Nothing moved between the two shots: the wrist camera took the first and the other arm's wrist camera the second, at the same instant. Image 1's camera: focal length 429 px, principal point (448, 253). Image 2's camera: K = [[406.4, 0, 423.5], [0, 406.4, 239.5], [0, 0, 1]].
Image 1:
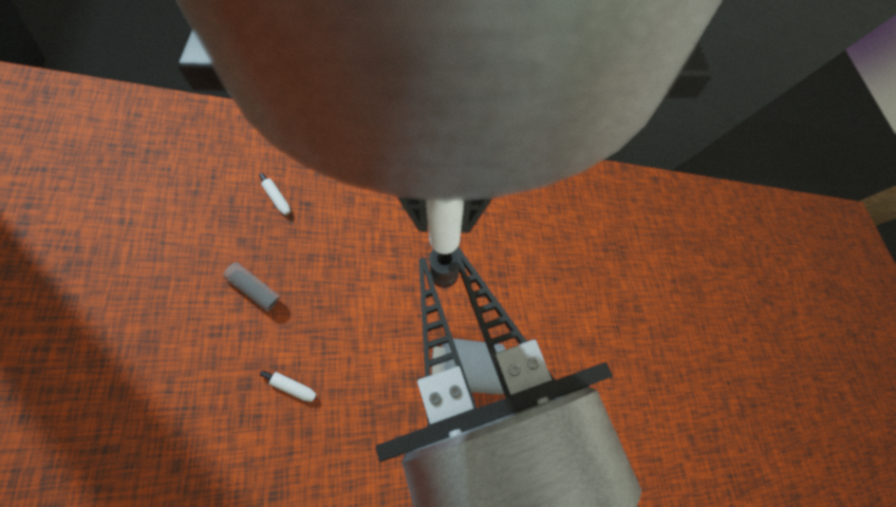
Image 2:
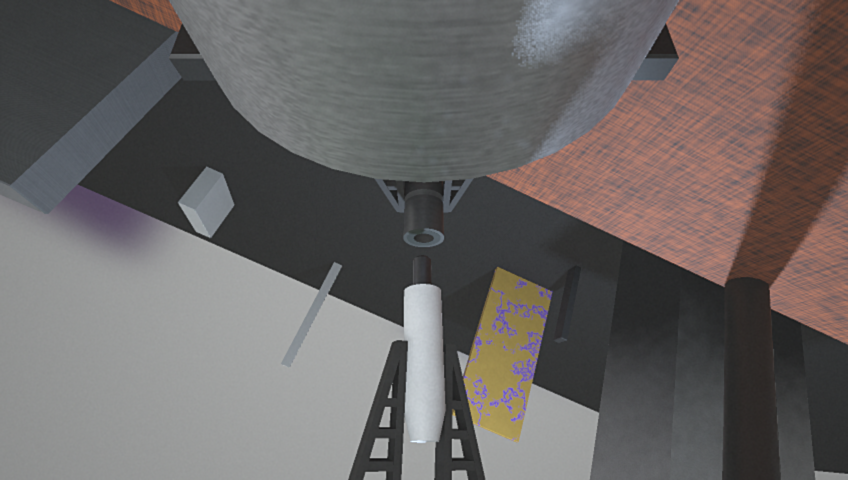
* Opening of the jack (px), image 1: (444, 258)
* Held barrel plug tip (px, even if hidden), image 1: (444, 248)
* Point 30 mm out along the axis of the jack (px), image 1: (445, 228)
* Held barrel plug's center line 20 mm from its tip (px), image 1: (444, 230)
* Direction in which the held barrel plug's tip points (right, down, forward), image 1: [-0.01, 0.30, 0.96]
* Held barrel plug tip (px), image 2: (422, 258)
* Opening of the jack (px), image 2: (423, 238)
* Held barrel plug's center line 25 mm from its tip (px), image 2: (423, 338)
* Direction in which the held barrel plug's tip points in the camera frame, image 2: [-0.02, -0.87, 0.49]
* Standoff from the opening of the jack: 5.9 mm
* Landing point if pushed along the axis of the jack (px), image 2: (422, 240)
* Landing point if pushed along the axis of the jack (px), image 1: (444, 253)
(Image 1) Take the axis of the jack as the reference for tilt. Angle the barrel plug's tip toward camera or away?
toward
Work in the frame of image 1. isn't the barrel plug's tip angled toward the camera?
no
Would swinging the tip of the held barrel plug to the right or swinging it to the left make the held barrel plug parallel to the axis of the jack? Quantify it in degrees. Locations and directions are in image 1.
0°
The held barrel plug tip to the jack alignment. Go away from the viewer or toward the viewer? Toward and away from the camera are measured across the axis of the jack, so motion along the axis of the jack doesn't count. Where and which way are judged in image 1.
Toward
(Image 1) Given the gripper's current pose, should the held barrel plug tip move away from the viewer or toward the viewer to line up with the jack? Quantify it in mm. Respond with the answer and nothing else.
1.9 mm toward
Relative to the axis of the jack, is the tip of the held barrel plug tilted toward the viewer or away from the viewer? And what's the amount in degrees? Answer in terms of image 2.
2° away
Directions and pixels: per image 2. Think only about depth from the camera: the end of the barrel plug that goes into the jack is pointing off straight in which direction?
Away from the camera
